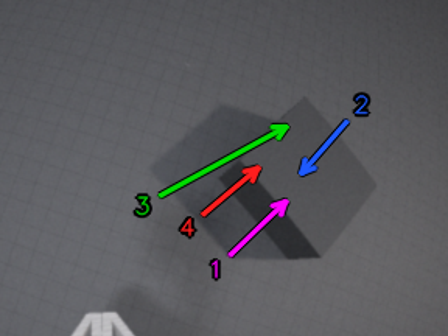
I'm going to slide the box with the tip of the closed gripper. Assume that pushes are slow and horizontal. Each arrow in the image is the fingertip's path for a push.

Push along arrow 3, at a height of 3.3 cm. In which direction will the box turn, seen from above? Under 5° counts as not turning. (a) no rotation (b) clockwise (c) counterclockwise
b
